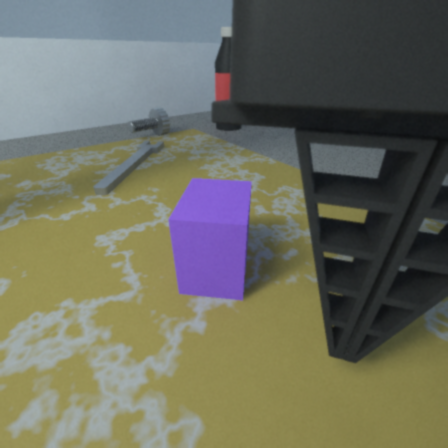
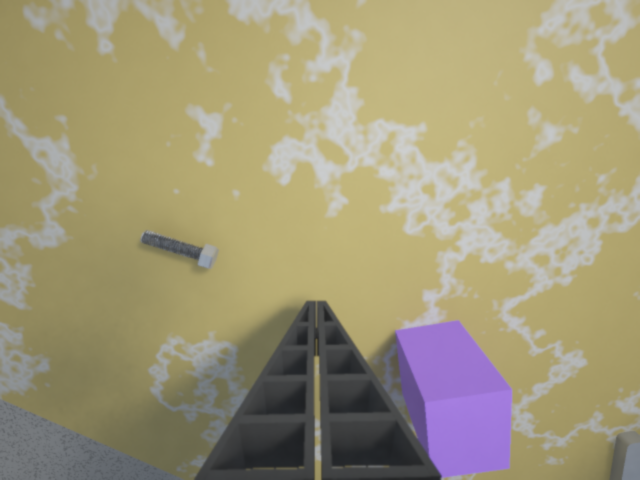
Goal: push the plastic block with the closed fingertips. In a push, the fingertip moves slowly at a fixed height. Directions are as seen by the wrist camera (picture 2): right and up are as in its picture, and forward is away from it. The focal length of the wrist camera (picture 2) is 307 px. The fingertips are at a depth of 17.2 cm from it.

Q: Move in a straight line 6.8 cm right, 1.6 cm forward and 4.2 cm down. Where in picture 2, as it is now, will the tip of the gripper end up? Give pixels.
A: [427, 371]

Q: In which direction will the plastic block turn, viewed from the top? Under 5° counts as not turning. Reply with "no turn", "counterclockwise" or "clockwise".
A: clockwise

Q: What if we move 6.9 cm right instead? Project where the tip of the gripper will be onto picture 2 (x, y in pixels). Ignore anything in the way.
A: [439, 309]
